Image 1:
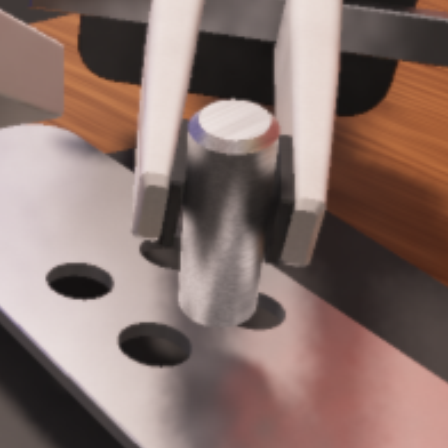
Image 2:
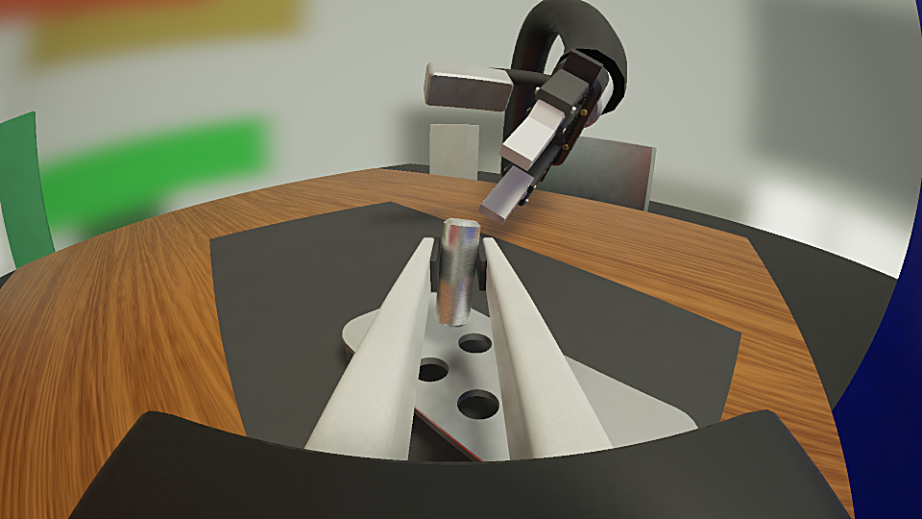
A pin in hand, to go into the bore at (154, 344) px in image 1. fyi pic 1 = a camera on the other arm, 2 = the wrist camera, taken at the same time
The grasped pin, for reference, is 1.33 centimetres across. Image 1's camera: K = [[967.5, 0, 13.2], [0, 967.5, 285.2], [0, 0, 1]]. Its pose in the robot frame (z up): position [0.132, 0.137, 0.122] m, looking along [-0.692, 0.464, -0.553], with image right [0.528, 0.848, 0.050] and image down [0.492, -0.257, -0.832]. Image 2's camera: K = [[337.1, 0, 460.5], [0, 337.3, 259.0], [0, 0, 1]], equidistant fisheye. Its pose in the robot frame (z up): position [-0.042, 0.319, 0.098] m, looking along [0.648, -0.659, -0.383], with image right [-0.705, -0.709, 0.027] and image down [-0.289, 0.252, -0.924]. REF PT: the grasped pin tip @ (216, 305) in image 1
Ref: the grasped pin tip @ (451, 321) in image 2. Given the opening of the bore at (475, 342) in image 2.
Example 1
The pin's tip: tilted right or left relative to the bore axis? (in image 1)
right

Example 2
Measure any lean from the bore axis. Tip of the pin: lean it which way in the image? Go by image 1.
Left

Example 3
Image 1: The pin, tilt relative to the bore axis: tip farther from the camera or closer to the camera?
farther

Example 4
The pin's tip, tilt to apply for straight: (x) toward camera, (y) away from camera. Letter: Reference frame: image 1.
x

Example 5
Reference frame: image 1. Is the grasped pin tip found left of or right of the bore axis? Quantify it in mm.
right, 9.5 mm

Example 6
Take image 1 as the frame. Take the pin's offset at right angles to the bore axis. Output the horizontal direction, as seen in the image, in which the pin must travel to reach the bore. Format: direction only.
left

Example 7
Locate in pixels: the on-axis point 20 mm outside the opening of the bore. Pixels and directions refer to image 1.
(170, 249)

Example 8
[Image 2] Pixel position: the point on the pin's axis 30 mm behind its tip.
(460, 243)

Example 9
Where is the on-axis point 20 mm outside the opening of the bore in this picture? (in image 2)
(477, 299)

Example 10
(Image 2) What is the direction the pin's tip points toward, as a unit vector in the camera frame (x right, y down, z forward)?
[-0.11, 0.98, 0.19]

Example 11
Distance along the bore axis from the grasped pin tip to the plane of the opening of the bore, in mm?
10.1 mm

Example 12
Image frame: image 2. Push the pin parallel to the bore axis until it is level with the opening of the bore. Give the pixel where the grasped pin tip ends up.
(451, 343)

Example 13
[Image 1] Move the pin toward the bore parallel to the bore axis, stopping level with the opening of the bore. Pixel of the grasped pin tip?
(207, 351)

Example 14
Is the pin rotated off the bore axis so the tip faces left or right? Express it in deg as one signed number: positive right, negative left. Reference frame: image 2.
-4

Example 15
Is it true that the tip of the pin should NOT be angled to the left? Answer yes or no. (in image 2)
yes
